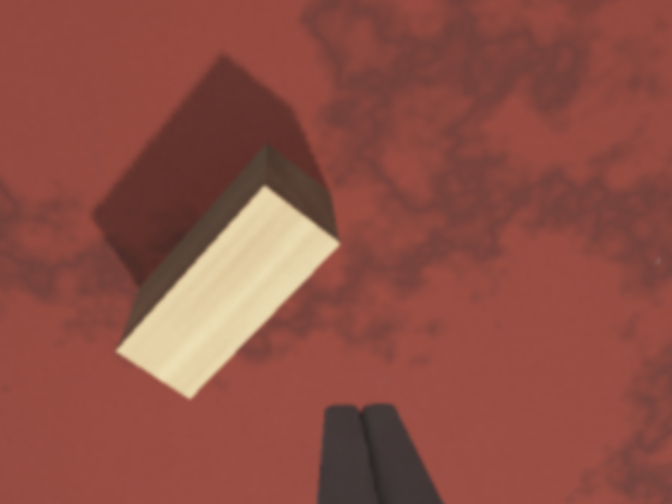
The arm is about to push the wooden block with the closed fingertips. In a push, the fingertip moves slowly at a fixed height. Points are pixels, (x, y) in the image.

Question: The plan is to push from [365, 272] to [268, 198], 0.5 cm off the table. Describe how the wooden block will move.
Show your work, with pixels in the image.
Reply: In the image, it goes mostly left.
The center of mass is at [228, 268]. Projected to the push's height, it's at [231, 250].
The push's line passes above the center of mass.
Pushing left, above the center of mass, turns it counterclockwise.
Answer: It slides, and turns counterclockwise by about 40° (seen from above).
